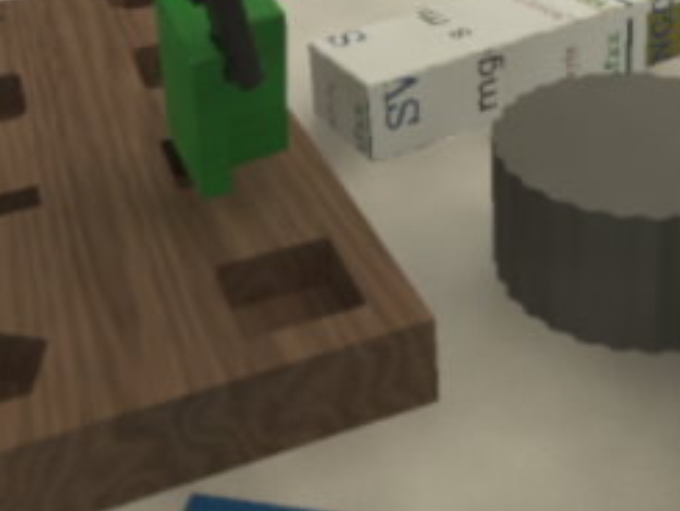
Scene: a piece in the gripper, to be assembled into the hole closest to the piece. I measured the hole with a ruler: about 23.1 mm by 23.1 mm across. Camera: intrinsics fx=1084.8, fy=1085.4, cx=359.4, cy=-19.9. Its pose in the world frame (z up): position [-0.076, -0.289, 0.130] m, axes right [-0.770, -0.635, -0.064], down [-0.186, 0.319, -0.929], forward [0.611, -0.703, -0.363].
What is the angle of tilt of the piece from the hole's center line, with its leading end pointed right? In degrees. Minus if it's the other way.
-2
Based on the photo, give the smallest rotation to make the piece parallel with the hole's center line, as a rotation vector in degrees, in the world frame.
[8, 14, 0]
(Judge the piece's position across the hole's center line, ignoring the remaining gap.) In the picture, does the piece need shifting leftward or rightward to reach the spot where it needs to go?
It needs shifting leftward.
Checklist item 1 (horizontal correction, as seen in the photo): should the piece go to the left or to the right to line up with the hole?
Left
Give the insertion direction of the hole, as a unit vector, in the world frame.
[0.00, 0.00, -1.00]
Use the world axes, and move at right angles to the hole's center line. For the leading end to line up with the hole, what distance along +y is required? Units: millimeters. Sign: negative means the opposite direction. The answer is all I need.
-4.6
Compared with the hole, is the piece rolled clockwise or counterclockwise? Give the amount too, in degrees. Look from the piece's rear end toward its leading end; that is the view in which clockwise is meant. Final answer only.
counterclockwise, 6°
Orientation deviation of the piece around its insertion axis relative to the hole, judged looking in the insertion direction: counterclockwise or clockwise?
counterclockwise
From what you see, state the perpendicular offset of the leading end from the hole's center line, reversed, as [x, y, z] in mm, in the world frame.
[10.0, -4.6, 0.0]
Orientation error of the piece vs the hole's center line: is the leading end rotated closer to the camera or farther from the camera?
farther
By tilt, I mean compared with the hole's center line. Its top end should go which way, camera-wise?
Away from the camera.
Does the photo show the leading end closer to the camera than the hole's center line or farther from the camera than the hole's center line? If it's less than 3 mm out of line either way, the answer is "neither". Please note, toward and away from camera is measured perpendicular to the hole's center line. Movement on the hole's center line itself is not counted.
closer
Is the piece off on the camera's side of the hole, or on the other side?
the camera's side
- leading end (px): [233, 152]
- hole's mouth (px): [219, 152]
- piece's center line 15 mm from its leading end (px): [230, 100]
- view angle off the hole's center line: 61°
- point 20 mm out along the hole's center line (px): [209, 71]
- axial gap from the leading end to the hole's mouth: 5.4 mm
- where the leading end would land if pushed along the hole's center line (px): [236, 174]
